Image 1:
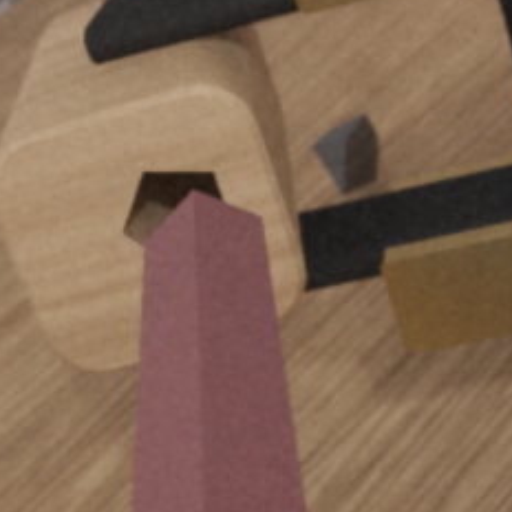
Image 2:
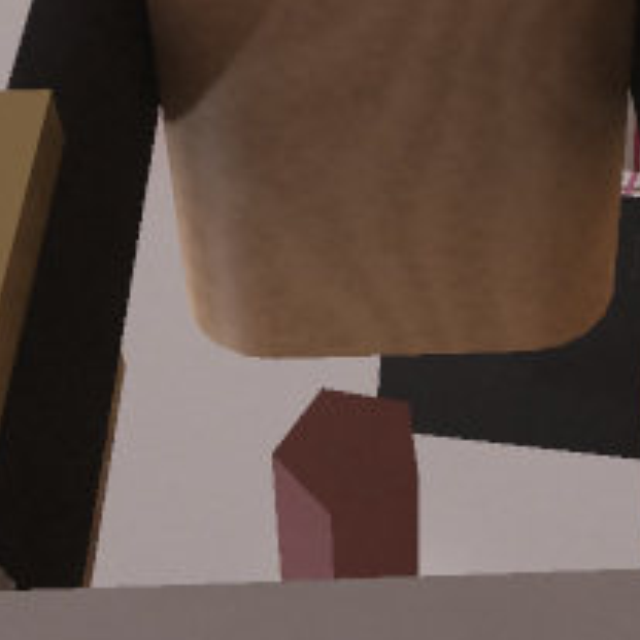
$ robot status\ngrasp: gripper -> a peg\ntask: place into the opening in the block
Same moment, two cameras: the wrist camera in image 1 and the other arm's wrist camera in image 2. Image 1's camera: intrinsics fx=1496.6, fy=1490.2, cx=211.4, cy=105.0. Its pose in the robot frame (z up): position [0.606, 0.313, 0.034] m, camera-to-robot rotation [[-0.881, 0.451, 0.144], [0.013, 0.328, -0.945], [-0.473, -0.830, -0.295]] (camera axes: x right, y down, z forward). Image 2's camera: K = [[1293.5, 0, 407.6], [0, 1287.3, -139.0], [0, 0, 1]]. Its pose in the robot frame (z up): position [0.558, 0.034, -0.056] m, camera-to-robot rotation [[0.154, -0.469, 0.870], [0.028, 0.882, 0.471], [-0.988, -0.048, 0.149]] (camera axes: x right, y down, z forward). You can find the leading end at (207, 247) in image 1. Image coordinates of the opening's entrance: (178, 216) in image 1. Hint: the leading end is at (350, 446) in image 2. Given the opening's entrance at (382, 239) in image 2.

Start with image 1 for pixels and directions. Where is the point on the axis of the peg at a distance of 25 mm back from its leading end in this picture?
(212, 337)

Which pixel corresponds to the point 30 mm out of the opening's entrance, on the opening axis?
(173, 314)

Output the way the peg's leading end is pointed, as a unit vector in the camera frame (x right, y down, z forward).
[-0.02, -0.30, 0.95]

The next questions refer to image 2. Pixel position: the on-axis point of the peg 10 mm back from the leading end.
(352, 513)

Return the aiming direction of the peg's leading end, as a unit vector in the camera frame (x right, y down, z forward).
[0.00, -0.89, -0.45]

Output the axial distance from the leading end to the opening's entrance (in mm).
22.1 mm

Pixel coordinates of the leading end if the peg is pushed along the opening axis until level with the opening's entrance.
(341, 285)

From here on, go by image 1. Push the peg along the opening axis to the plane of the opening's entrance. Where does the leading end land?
(207, 180)

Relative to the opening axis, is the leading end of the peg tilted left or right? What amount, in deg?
Left, 1.3 degrees

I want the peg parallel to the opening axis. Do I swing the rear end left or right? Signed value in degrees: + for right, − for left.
-1.3

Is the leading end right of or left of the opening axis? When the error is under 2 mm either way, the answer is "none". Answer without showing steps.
Right

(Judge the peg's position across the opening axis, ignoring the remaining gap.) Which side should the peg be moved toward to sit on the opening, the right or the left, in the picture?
left

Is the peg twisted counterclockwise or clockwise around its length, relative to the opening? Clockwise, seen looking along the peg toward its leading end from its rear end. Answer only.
Clockwise

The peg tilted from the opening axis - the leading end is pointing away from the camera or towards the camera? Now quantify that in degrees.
Away, 1.4 degrees

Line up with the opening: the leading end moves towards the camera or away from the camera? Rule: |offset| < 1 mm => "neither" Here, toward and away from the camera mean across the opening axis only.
Away

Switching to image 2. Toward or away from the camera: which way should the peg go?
Away from the camera

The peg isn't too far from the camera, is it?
No, it isn't.
